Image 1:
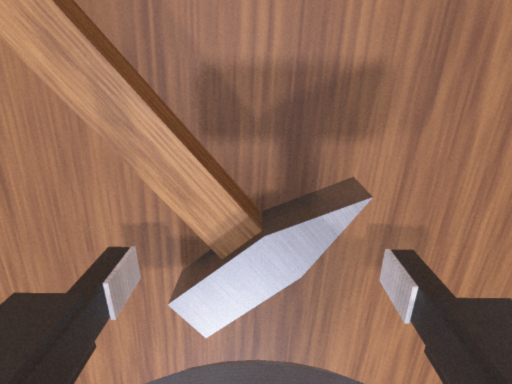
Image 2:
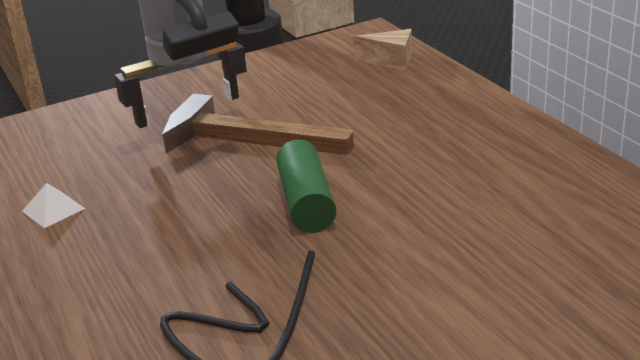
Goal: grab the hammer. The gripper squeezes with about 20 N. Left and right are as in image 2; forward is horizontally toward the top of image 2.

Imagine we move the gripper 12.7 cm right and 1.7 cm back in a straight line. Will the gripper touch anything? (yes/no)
no
